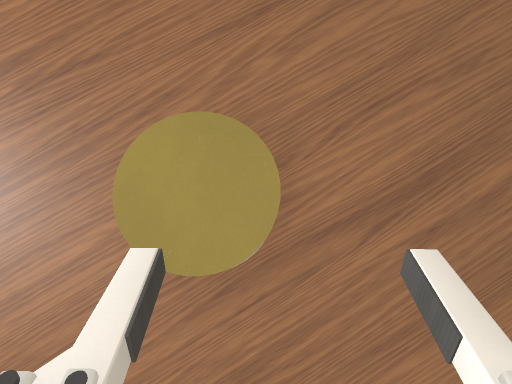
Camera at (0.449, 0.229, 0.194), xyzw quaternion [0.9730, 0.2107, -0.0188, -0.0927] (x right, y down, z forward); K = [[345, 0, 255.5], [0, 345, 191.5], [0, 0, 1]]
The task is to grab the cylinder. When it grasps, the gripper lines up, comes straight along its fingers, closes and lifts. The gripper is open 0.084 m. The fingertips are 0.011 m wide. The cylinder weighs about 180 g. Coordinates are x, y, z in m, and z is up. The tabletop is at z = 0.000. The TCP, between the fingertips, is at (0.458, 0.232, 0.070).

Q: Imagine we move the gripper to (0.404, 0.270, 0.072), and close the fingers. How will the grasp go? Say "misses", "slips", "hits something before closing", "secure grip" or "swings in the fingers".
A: misses
